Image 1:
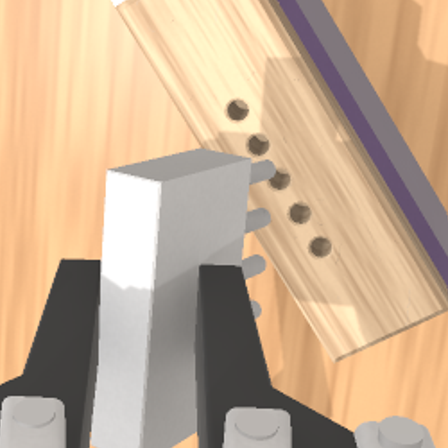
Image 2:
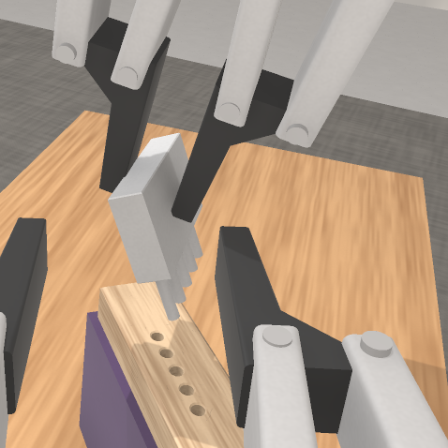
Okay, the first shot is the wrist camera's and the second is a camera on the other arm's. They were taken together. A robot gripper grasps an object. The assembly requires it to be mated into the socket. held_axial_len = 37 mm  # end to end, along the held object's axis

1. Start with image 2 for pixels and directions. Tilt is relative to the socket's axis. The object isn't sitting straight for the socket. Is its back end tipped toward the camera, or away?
Away

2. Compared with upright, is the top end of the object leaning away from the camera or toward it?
away

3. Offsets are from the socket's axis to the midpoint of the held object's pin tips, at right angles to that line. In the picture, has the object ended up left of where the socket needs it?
Yes

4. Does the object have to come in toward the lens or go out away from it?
out

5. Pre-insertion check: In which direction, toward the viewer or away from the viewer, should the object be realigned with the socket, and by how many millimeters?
Away from the viewer, 4.9 mm

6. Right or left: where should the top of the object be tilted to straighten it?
right

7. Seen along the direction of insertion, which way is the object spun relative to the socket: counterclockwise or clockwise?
It's spun clockwise.

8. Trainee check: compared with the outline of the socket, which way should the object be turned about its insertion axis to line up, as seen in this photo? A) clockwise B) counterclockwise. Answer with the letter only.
B
